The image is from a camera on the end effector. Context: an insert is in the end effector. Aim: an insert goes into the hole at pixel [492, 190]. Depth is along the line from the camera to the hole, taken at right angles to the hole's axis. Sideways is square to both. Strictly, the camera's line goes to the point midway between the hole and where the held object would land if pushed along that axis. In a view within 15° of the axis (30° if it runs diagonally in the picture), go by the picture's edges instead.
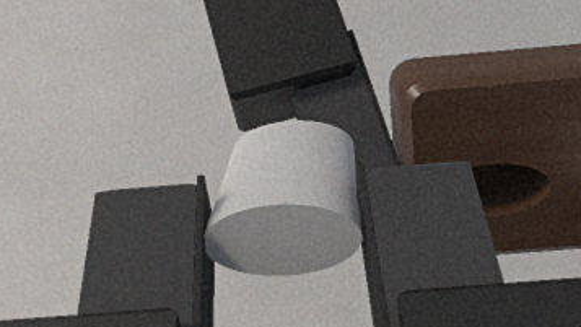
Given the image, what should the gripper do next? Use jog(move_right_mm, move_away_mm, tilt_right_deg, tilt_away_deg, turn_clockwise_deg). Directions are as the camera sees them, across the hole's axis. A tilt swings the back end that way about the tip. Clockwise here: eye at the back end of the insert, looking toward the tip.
jog(27.2, 20.4, 3, 3, 0)
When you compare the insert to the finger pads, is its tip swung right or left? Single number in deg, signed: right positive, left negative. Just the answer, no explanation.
3
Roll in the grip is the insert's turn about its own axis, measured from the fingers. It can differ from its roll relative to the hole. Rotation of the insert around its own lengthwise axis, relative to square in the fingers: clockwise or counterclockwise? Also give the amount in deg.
0°
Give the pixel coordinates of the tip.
(293, 148)
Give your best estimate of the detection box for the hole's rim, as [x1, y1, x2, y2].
[434, 163, 550, 216]
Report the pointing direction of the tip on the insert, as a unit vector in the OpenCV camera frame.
[0.10, -0.19, 0.98]
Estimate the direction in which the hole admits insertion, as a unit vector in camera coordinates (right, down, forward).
[0.03, -0.22, 0.98]
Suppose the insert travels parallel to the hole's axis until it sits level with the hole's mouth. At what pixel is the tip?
(292, 136)
